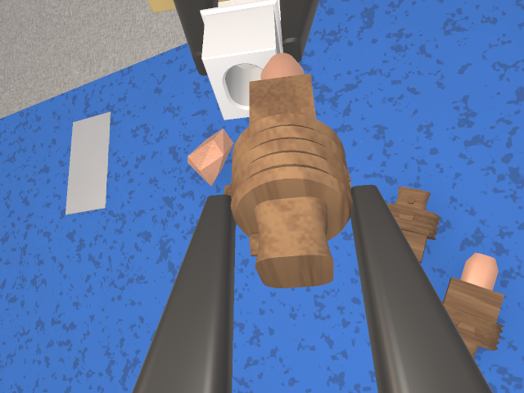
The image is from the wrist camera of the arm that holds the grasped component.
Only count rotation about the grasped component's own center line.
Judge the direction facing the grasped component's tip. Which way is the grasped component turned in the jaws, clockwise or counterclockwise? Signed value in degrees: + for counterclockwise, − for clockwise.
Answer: -3
